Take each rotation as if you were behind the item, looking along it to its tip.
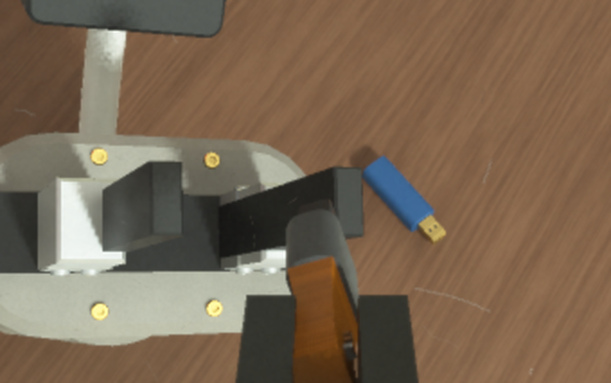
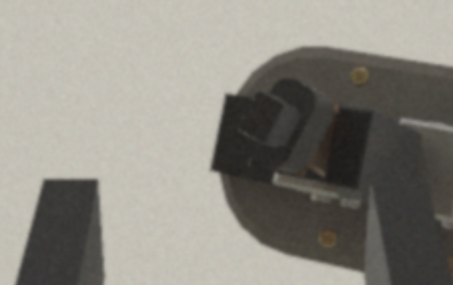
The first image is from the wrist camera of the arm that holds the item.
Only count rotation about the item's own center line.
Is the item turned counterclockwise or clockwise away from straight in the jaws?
counterclockwise
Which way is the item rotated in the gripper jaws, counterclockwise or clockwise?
counterclockwise
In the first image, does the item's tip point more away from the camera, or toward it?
away
